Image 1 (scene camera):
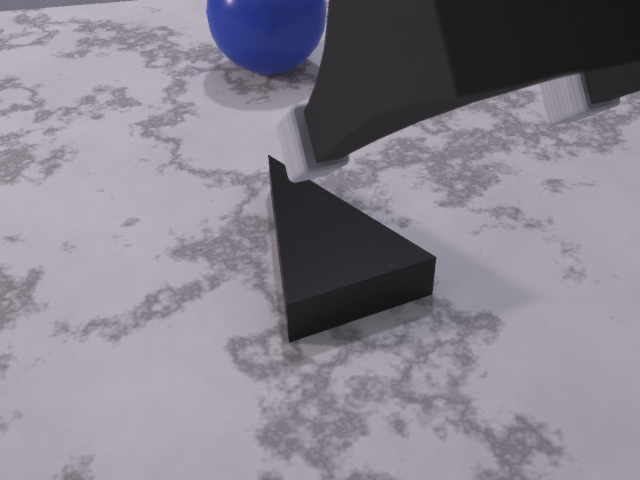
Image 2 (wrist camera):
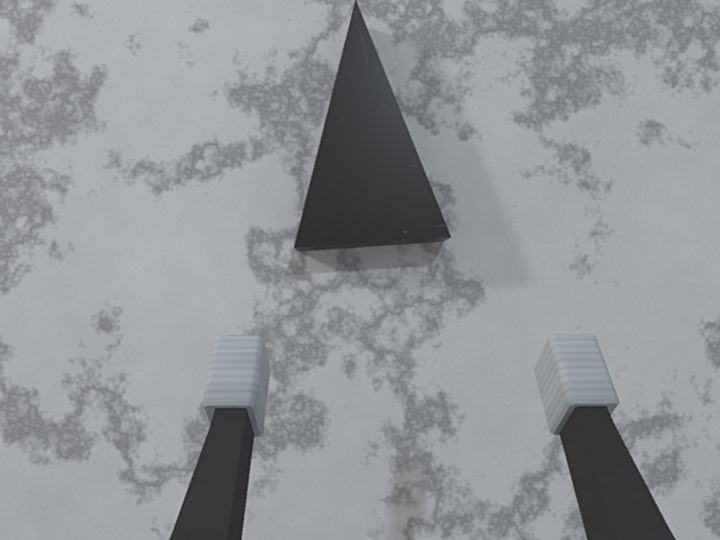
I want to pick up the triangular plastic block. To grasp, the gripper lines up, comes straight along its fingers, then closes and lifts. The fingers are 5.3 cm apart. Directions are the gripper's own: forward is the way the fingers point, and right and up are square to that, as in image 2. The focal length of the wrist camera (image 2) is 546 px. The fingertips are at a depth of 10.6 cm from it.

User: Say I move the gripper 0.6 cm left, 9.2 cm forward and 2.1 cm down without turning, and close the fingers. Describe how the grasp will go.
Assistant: It's held firmly, and lifts cleanly.

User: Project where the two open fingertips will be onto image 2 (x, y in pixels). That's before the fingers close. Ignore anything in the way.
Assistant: (286, 156) and (444, 156)

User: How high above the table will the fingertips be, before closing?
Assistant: 0.8 cm
